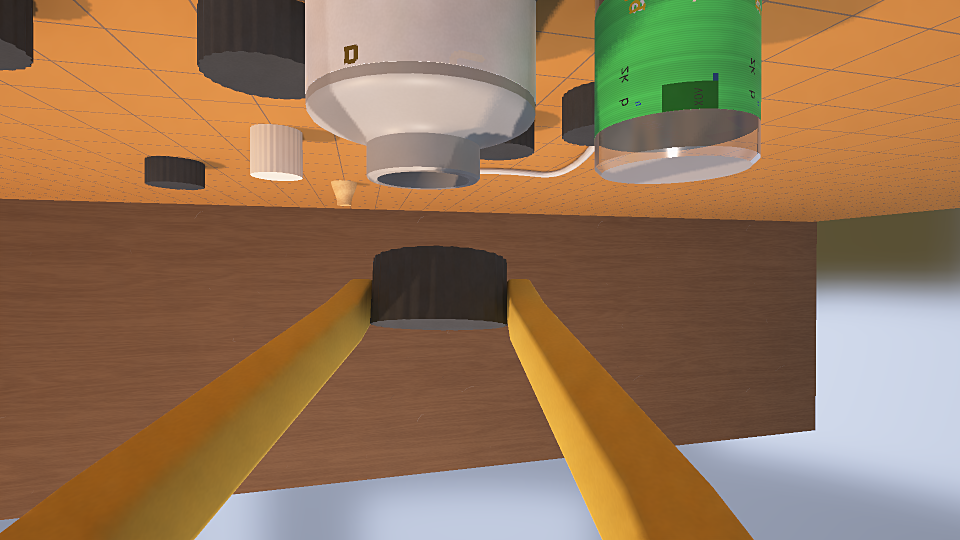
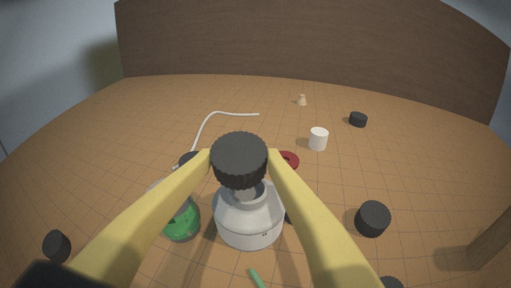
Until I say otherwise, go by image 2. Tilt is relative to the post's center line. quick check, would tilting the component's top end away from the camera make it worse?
no
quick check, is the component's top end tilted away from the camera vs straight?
no
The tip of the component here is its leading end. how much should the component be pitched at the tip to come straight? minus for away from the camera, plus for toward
+12.2°
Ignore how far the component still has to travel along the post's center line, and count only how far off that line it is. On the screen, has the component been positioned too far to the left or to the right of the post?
It has been positioned too far to the left.
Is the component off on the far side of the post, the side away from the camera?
No
